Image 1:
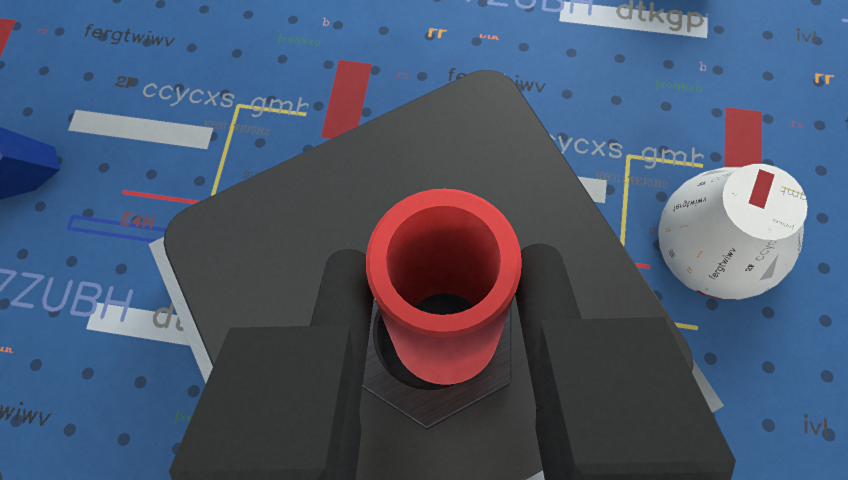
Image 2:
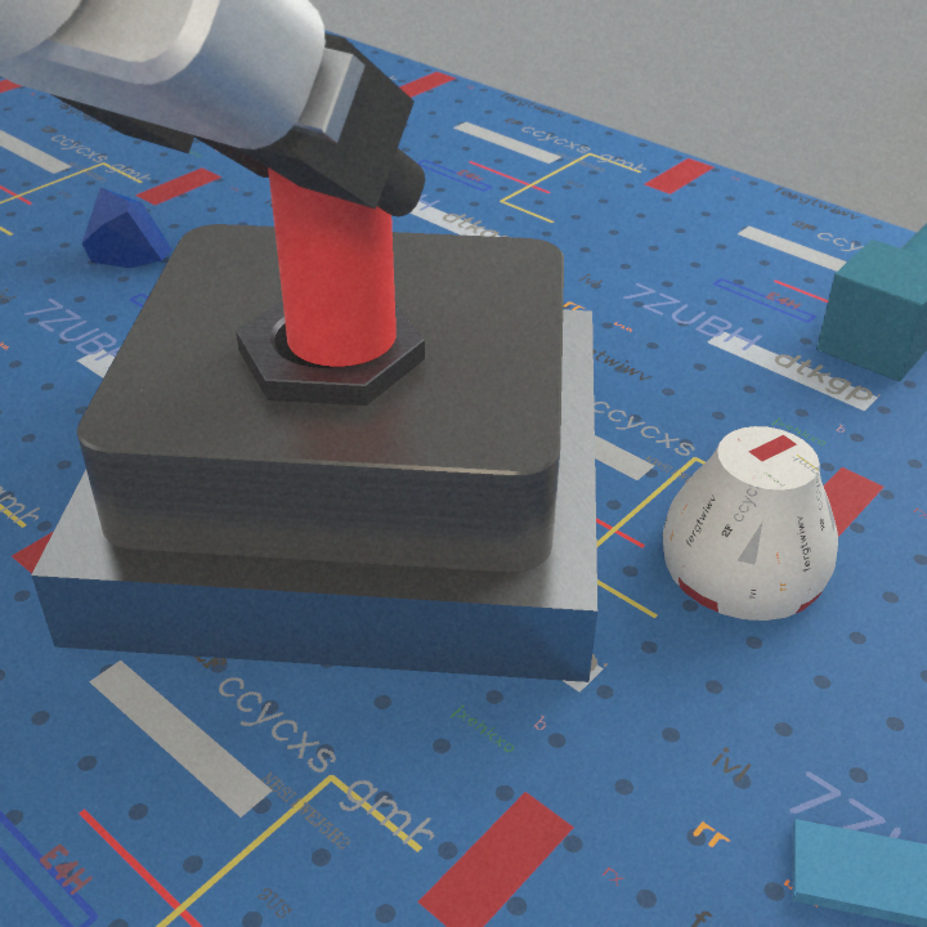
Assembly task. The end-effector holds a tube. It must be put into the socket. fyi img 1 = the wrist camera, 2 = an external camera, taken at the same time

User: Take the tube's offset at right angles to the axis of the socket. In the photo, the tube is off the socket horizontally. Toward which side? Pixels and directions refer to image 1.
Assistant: The right side
